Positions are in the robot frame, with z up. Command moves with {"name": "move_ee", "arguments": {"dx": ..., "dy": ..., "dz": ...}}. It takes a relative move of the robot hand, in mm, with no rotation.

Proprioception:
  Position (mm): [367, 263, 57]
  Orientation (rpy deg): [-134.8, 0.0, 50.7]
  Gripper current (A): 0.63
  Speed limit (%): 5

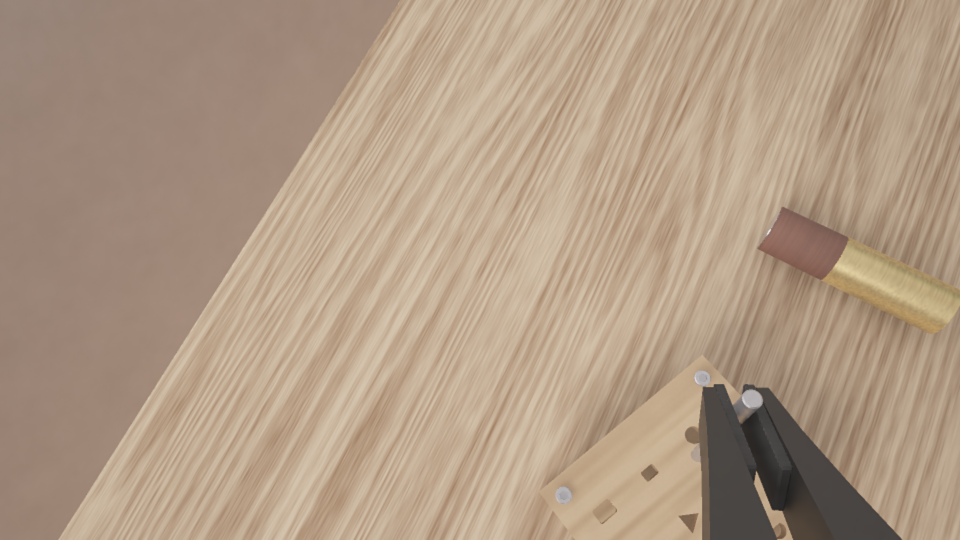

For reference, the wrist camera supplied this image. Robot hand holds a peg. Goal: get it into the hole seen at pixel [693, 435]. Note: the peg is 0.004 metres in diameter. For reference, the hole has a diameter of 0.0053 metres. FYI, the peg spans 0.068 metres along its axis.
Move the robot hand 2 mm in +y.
{"name": "move_ee", "arguments": {"dx": 0, "dy": 2, "dz": 0}}
